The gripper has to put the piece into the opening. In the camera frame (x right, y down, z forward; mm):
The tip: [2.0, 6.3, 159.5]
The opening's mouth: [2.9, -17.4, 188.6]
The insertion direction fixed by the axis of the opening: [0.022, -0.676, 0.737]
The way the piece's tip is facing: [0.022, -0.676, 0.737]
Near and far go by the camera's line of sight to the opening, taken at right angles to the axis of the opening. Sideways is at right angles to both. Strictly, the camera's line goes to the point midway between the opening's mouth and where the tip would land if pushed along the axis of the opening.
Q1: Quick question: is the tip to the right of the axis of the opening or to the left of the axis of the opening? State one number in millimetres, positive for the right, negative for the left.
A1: -0.1
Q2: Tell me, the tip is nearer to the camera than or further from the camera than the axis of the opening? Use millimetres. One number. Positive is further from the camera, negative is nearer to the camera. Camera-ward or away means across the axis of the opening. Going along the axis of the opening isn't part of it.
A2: -2.2
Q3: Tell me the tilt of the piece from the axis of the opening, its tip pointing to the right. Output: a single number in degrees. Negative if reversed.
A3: 0
